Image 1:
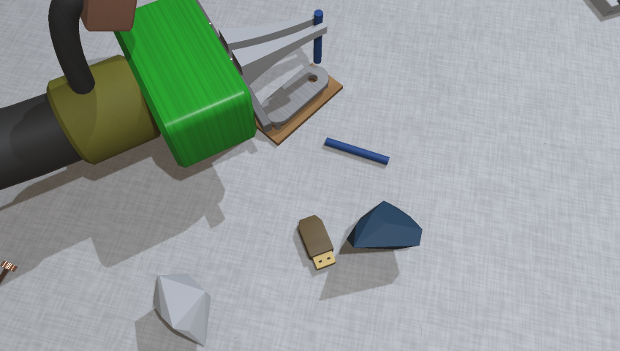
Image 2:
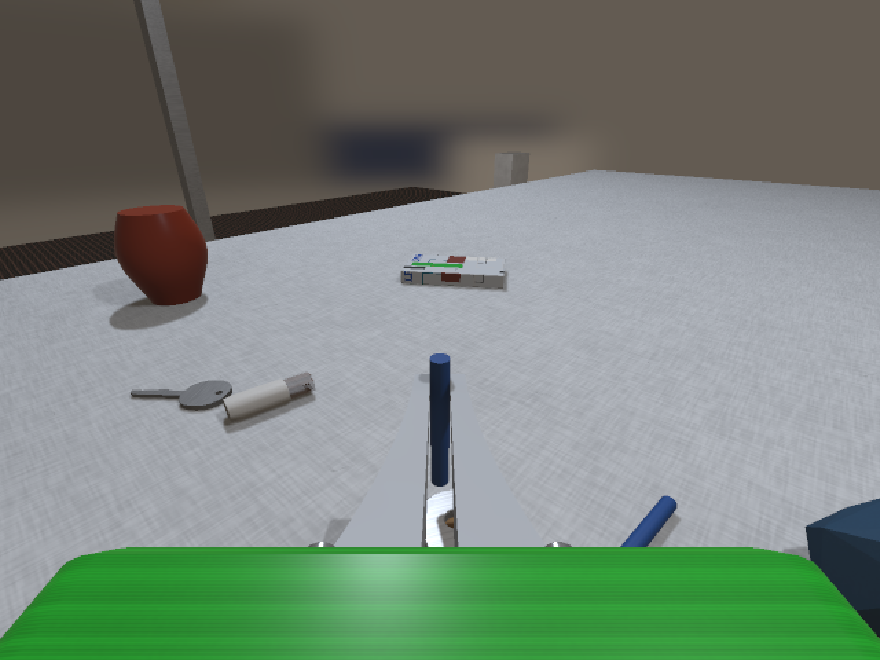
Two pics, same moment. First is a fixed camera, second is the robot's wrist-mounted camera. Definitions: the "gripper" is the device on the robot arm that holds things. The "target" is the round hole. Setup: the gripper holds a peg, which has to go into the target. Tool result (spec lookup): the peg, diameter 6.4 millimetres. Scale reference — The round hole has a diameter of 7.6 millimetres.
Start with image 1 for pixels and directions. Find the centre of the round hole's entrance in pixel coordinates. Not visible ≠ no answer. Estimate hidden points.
(312, 78)

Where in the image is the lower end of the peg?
(317, 60)

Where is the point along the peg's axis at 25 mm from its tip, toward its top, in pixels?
(317, 38)

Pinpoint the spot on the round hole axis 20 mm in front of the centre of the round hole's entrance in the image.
(312, 61)

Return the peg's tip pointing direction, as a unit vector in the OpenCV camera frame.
[0.00, 0.45, 0.90]

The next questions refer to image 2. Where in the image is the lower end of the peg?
(440, 480)

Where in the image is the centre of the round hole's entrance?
(455, 518)

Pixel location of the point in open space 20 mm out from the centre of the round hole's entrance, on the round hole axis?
(456, 477)

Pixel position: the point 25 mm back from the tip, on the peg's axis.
(440, 425)

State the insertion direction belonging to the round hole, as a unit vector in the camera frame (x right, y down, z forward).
[0.00, 0.90, 0.44]

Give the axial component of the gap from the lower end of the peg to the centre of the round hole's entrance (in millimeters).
11

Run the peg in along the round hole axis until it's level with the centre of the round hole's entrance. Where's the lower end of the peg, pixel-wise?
(440, 502)

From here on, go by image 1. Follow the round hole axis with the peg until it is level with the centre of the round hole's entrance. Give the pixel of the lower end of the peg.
(317, 70)

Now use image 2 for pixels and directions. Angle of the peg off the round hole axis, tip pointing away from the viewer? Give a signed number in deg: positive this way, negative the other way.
0

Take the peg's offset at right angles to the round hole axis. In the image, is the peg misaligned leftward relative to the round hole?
Yes

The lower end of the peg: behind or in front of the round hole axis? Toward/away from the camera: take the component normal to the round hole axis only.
Behind

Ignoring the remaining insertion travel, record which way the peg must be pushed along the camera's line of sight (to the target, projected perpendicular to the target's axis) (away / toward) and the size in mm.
Toward, 7 mm

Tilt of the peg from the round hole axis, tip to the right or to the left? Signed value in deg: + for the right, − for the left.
0
